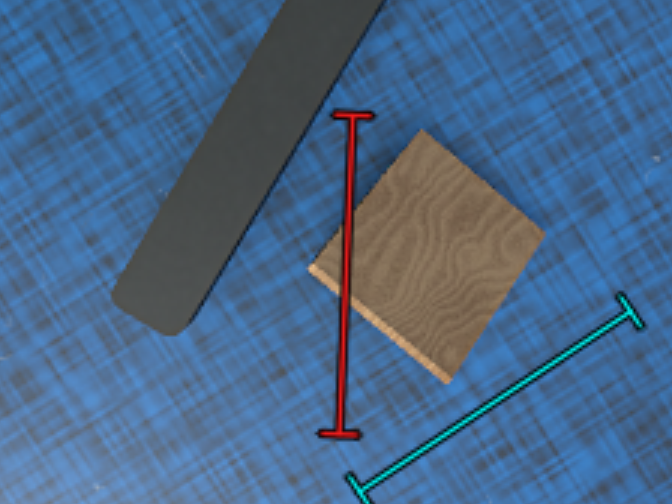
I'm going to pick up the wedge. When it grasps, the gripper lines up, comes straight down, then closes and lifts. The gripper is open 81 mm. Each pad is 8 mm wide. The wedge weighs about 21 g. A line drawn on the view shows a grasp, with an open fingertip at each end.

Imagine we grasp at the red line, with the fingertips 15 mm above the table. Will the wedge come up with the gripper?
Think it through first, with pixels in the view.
Open fingertips: (339, 434) and (352, 115)
Way in: clear.
The fingers overlap it by 19 mm from their tips.
They meet a corner or a slope.
That's too steep for friction to hold.
Answer: No
